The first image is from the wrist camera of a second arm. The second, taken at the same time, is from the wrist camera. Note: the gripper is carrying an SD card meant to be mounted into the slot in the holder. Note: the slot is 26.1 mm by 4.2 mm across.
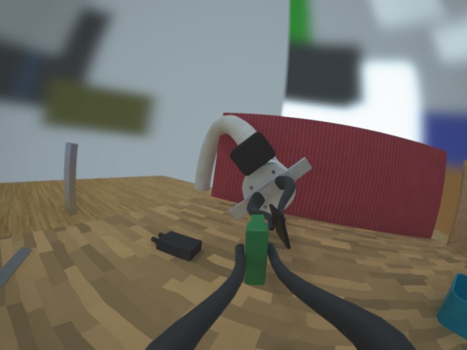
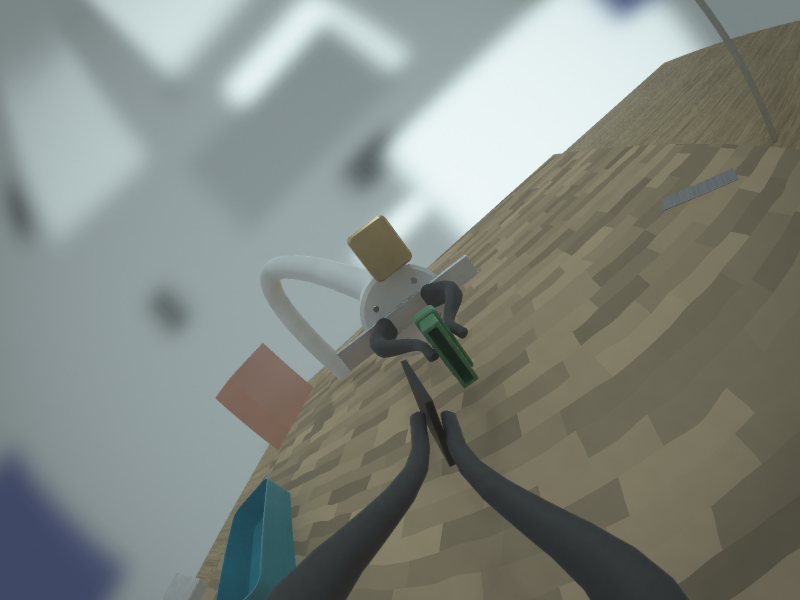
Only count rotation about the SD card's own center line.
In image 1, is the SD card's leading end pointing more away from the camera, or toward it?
Toward
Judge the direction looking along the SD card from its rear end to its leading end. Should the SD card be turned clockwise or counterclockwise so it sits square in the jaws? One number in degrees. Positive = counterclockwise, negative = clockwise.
-20
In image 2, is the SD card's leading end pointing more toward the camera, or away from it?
Away
